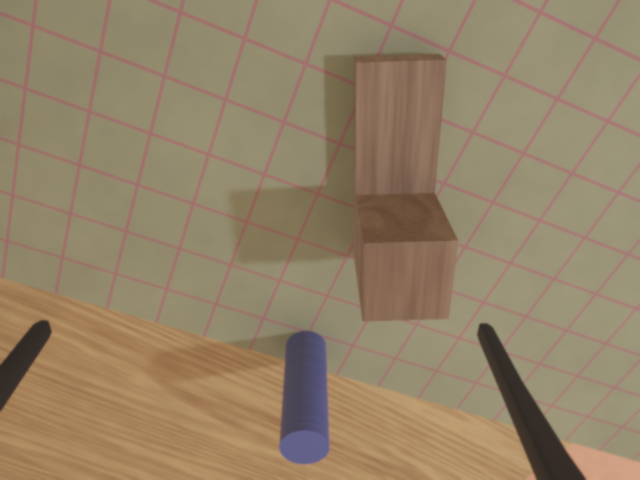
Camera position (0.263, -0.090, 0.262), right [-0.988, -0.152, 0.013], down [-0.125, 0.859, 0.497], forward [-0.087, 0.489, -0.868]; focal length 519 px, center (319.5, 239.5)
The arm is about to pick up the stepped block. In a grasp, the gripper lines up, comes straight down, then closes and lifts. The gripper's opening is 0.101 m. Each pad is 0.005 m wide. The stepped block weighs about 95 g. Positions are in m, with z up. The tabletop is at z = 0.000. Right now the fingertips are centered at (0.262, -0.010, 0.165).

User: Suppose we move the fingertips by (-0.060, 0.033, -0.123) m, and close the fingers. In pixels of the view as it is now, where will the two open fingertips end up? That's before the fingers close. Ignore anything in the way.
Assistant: (298, 230) and (506, 232)

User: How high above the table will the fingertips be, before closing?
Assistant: 0.042 m

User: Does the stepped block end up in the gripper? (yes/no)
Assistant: yes

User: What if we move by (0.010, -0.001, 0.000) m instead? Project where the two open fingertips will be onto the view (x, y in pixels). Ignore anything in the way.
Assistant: (5, 318) and (438, 321)
